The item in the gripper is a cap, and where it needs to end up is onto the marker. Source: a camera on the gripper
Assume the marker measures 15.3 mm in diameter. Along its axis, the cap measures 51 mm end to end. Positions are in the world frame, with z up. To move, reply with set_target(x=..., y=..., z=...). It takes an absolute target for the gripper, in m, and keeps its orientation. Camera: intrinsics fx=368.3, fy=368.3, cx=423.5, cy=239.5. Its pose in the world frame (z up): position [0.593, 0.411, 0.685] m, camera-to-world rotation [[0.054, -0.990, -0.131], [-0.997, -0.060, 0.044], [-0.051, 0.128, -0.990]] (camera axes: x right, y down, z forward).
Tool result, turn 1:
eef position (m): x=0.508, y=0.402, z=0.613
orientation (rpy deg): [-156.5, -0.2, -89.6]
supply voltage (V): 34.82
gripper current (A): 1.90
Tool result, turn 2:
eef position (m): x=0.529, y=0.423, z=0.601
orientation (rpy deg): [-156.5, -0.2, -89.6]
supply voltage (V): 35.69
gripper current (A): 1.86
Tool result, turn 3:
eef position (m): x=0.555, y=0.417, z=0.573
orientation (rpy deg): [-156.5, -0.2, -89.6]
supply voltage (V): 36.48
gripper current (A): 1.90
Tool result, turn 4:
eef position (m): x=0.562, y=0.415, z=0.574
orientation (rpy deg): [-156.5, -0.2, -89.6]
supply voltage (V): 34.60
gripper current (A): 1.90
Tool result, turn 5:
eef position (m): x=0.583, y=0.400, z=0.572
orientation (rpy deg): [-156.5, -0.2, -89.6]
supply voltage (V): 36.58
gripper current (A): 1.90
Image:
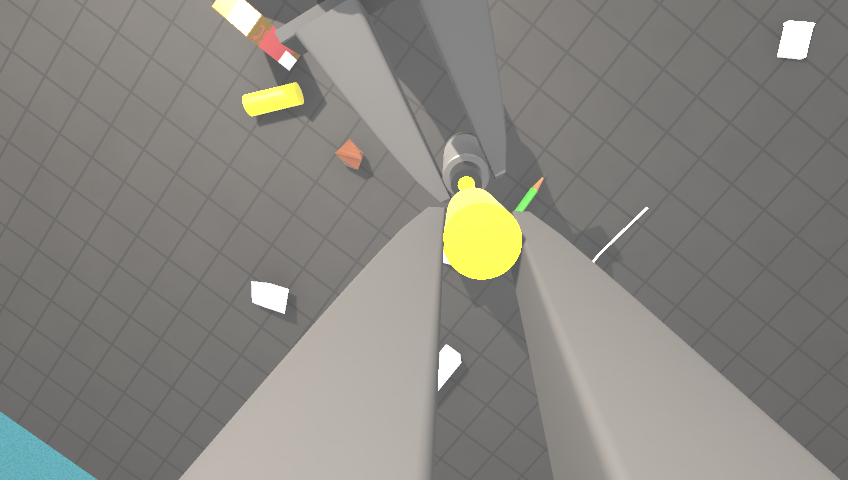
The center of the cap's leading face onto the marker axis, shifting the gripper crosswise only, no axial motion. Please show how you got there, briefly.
Now at x=0.583, y=0.400, z=0.572
Move by x=0.001, y=0.002, z=0.001
x: 0.583 + 0.001 = 0.584
y: 0.400 + 0.002 = 0.402
z: 0.572 + 0.001 = 0.573
So: set_target(x=0.584, y=0.402, z=0.573)

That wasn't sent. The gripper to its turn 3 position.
set_target(x=0.555, y=0.417, z=0.573)

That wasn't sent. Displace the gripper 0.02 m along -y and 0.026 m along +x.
set_target(x=0.609, y=0.380, z=0.572)
